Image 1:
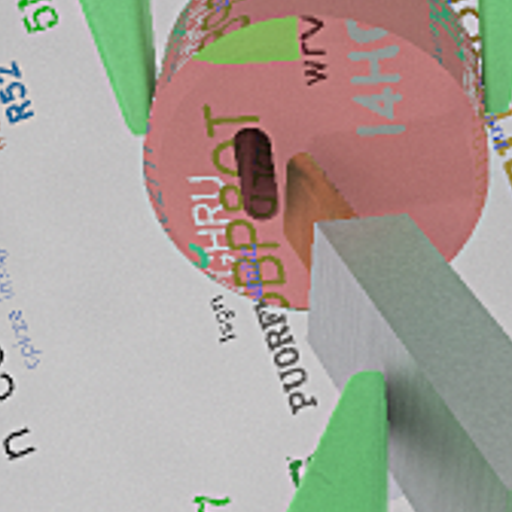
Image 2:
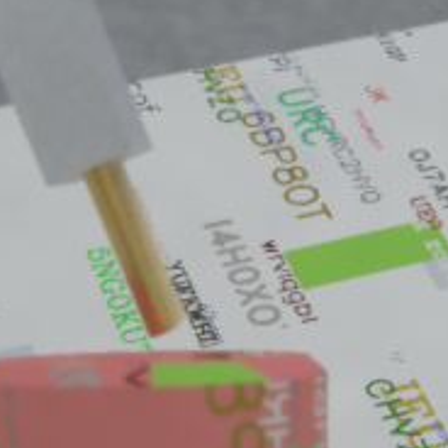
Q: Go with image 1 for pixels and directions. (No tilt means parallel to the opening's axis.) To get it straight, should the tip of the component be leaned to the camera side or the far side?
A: Lean it 8° to the camera side.

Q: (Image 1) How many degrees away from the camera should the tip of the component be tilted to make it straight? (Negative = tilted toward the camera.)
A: -8°

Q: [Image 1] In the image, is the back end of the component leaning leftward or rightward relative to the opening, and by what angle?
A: Rightward, 20°

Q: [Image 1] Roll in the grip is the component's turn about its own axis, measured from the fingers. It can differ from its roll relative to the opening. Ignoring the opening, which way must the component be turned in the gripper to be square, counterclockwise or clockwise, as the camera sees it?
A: It must be turned counterclockwise in the gripper.

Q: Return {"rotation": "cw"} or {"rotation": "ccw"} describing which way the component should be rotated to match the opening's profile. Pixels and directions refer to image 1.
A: {"rotation": "ccw"}

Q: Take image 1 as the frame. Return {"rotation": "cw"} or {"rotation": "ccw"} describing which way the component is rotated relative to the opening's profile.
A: {"rotation": "cw"}

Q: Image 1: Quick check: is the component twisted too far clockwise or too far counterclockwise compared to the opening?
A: clockwise

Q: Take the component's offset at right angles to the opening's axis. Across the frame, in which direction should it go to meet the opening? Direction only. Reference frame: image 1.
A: left
